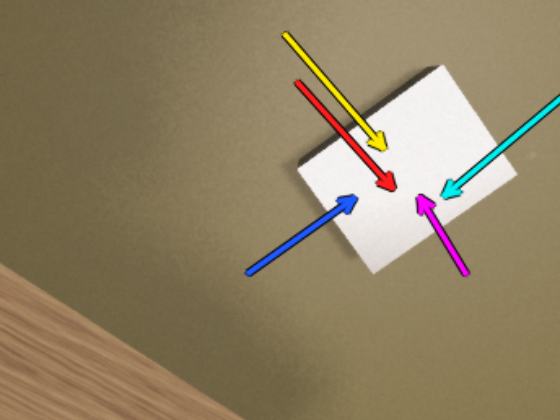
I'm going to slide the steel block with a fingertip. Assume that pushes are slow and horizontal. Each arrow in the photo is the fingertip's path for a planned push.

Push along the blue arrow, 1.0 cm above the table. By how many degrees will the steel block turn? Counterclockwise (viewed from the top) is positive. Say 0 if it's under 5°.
0

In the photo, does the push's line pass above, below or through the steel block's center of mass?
Through it

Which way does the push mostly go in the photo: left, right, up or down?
right

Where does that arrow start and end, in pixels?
From (248, 273) to (353, 198)
